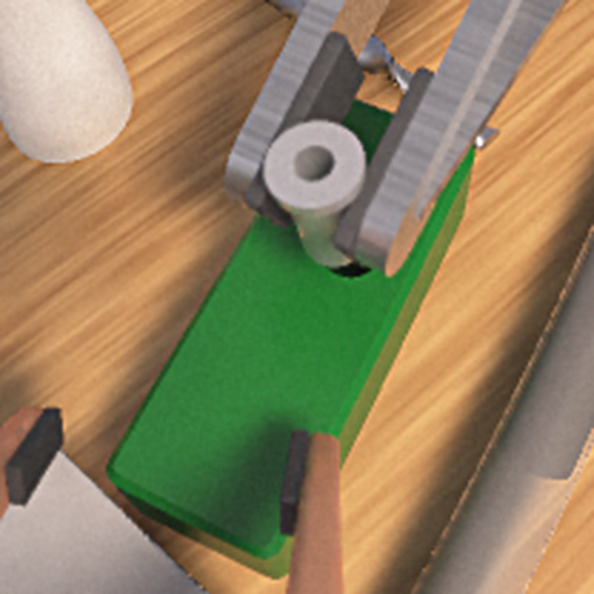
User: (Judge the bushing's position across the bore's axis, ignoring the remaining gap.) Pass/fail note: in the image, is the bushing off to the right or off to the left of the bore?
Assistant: Off to the left
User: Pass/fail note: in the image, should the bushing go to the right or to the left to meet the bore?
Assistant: To the right
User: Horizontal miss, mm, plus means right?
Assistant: -2.1 mm
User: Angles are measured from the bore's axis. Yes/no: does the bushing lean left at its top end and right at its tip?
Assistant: yes
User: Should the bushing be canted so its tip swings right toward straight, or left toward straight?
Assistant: Left
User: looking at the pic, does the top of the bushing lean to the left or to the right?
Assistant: left
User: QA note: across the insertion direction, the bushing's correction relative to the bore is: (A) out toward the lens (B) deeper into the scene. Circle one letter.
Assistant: B
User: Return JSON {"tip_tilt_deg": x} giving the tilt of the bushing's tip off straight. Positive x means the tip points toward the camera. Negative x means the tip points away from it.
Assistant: {"tip_tilt_deg": -2}
